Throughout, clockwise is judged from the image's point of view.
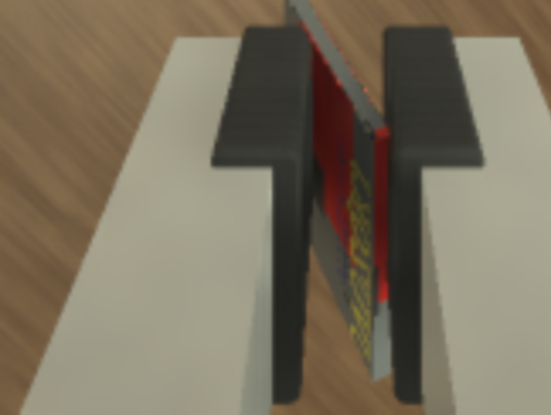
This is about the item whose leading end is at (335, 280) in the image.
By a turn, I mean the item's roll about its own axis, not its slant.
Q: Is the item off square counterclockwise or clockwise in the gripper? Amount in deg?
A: 25° counterclockwise
